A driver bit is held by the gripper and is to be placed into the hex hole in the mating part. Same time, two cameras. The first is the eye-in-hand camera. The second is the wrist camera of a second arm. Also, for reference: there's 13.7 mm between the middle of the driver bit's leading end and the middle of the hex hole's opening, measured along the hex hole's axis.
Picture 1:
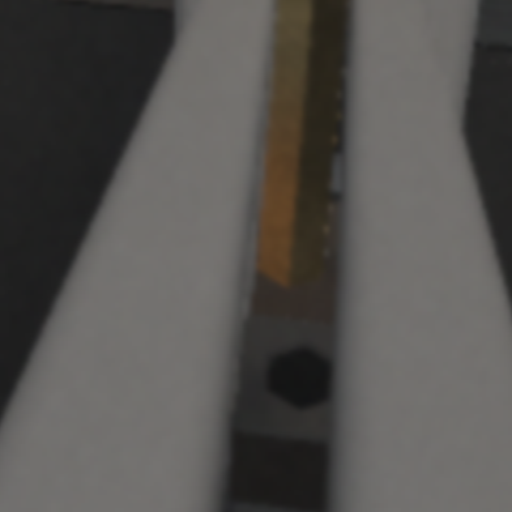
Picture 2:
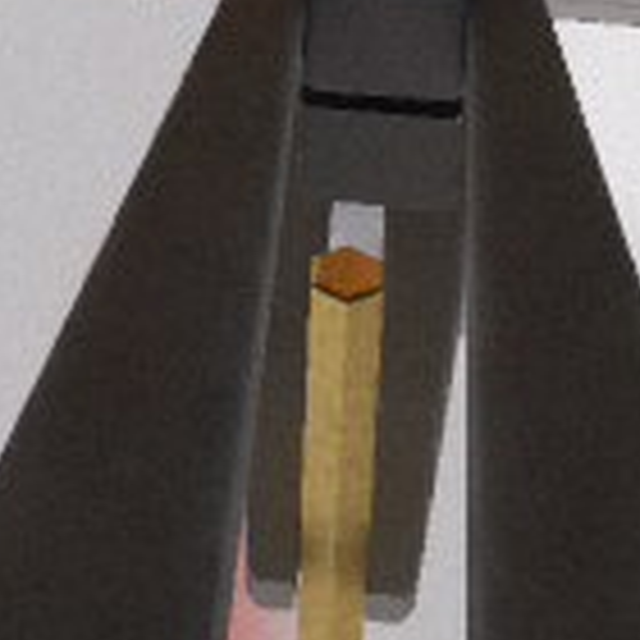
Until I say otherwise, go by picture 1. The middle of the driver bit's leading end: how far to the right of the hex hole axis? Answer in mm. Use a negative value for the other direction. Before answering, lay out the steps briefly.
Tip at [291, 264], hex hole at [302, 374]
Gap along the axis ≈ 13.7 mm
Pushed straight in, it lands at [282, 371]
Its miss has a component of 20.4 px to the left
Scale that way ≈ 10.15 px/mm
Offset = 20.4 / 10.15 = 2.0 mm
Answer: -2.0
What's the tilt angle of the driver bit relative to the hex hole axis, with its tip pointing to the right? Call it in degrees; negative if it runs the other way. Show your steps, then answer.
Tip at [291, 264]
20 mm back along its center line: [306, 85]
If it were straight, that would be at [304, 94]
The difference has a component of 0.8 px to the right
At about 10.94 px/mm, that's 0.8 / 10.94 = 0.1 mm
Its rear end leans asin(0.1 / 20) = 0° that way
Answer: 0
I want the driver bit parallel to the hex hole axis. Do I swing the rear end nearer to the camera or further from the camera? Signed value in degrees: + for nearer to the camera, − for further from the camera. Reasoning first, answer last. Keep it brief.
If it were straight, the driver bit would be seen about 45° from end-on
It's seen about 49° from end-on
Its rear end leans 49 - 45 = 4° further from the camera, so its tip points nearer to the camera
Answer: 4
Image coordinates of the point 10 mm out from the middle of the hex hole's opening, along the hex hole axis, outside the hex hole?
[309, 296]
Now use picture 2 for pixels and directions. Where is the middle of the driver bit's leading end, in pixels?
[347, 270]
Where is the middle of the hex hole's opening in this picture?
[377, 148]
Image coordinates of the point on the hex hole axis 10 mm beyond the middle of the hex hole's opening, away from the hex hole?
[372, 239]
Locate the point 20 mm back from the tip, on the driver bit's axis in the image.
[338, 447]
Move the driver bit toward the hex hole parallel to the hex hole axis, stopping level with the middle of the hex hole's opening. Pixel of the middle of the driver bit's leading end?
[354, 146]
